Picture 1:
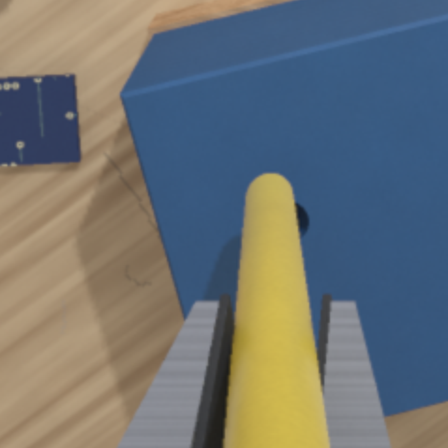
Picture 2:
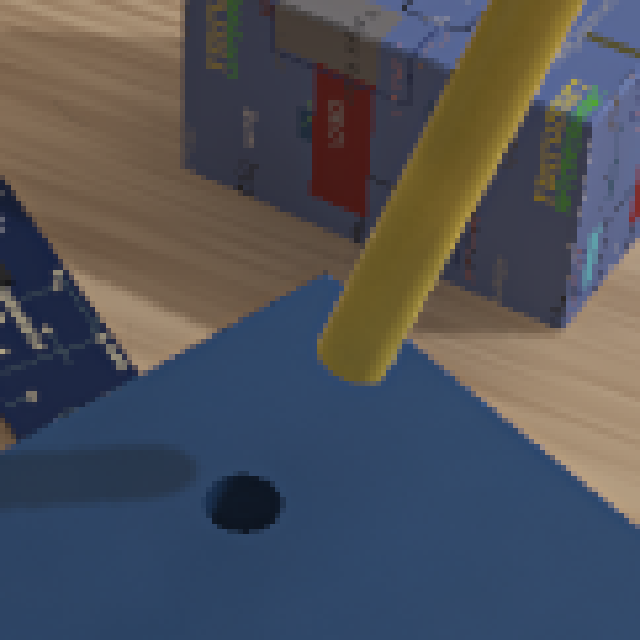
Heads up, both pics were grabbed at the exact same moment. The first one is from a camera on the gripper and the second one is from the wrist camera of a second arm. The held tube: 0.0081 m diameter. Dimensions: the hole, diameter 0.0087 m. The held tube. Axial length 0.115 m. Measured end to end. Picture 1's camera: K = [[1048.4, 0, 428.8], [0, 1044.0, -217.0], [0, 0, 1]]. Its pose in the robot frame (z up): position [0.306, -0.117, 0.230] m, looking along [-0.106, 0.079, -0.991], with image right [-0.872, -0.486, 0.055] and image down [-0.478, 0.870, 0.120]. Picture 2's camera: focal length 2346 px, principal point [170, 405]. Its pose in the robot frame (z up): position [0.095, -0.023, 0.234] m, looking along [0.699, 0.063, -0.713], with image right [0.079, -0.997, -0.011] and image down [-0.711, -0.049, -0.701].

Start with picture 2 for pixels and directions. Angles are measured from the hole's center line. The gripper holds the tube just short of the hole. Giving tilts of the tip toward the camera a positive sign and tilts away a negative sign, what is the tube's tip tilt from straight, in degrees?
+3.6°

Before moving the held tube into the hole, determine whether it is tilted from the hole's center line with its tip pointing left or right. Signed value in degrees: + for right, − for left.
-18.8

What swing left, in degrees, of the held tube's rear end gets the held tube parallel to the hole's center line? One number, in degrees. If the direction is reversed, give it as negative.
18.8

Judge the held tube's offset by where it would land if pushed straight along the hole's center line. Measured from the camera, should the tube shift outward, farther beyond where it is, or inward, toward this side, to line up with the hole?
Inward
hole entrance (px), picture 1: [286, 222]
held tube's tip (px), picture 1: [269, 197]
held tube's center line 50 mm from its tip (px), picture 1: [271, 271]
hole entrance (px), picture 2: [243, 503]
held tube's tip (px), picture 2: [351, 357]
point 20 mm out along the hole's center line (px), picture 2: [245, 374]
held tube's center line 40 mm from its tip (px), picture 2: [503, 64]
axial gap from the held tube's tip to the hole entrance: 15.6 mm
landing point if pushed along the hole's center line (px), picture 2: [345, 457]
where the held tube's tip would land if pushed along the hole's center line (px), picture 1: [277, 155]
